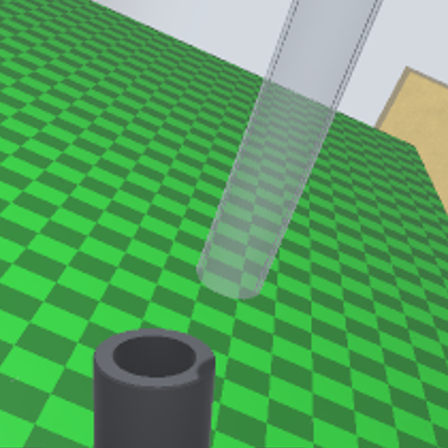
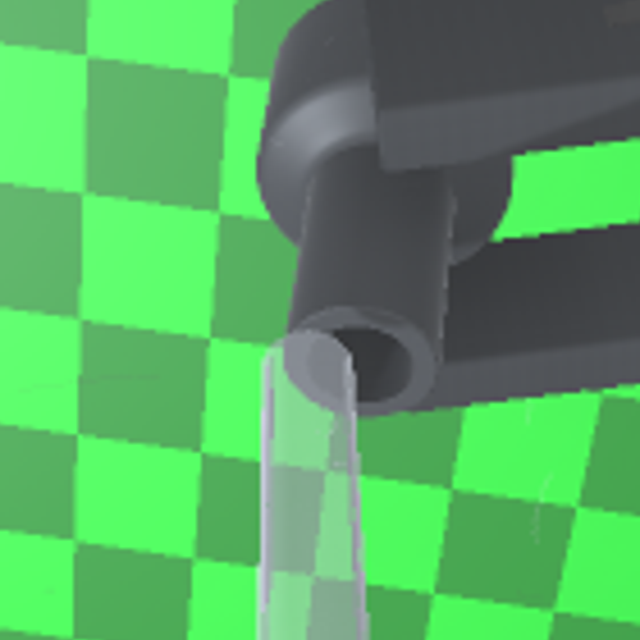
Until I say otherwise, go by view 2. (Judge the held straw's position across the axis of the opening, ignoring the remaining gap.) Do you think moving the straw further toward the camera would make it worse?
Yes
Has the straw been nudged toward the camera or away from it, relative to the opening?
Toward it
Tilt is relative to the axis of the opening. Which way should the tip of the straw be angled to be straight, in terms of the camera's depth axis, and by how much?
Toward the camera, 15°
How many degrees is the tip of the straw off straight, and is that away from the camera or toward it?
15°, away from the camera
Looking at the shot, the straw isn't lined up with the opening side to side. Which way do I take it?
Right
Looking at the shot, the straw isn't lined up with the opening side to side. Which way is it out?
Left
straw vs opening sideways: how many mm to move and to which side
6.4 mm, right
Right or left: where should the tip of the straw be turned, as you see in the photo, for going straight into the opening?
right
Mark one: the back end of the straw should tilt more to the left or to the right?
left
